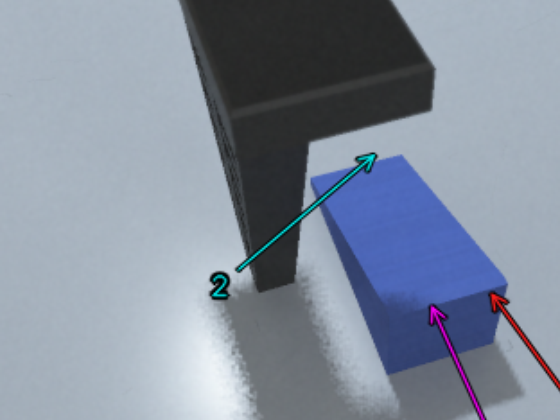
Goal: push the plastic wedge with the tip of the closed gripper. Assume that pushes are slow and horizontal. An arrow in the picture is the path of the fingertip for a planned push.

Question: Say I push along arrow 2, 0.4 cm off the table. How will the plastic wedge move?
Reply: It slides, and turns clockwise by about 30° (seen from above).
